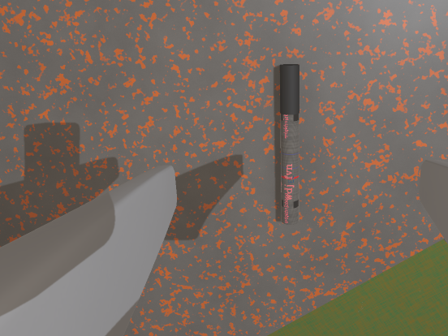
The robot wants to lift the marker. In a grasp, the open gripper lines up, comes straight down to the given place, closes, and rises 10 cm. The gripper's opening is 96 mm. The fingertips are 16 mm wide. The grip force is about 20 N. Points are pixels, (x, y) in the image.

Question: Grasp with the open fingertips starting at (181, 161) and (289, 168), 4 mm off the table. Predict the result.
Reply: A finger hits the marker on the way in.
